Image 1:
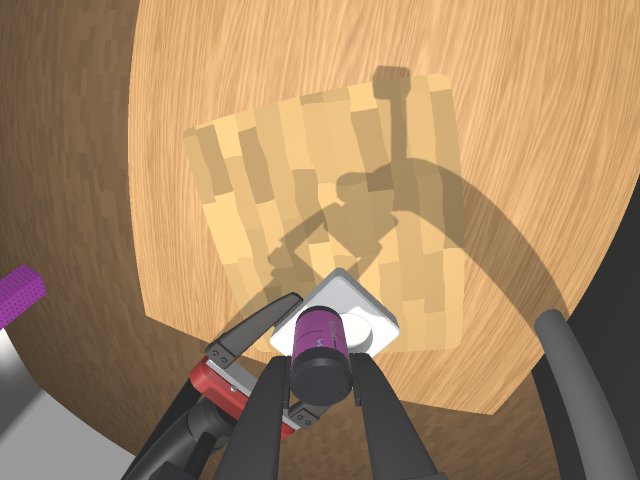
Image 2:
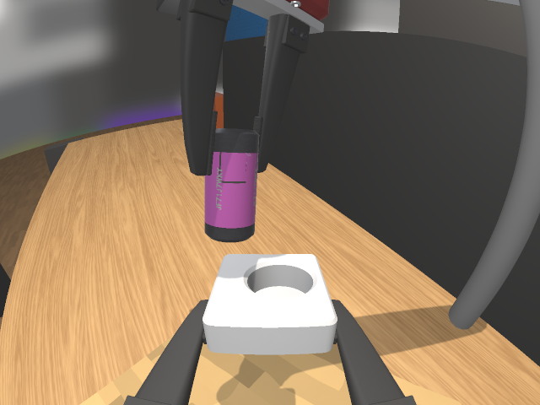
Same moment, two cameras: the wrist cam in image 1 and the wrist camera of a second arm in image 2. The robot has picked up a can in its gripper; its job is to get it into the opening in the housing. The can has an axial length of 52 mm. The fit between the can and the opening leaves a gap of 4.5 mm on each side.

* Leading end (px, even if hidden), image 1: (319, 325)
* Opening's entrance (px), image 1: (345, 339)
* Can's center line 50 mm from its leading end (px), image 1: (321, 384)
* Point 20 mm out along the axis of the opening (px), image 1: (346, 357)
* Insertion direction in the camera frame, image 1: [0.06, -0.23, 0.97]
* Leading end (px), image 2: (229, 235)
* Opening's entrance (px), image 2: (280, 277)
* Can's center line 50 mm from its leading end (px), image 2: (232, 134)
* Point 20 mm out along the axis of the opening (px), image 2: (280, 241)
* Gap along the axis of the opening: 21 mm
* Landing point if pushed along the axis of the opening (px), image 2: (231, 271)
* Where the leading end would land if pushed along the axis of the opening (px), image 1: (321, 308)

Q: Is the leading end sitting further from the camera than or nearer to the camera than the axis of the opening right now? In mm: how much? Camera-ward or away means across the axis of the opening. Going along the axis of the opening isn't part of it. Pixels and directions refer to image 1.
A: Nearer, 21 mm

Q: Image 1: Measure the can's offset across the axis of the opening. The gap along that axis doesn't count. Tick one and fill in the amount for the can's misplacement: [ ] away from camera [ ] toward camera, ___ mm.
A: Toward camera, 21 mm

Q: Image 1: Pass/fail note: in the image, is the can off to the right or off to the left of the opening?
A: Off to the left

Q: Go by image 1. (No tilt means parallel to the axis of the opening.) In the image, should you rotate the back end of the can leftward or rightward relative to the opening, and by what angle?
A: Leftward, 5°

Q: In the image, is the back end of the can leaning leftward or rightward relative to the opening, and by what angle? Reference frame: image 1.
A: Rightward, 5°

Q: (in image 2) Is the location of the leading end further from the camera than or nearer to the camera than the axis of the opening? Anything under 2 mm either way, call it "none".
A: Further

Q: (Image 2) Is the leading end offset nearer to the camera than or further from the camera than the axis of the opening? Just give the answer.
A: Further
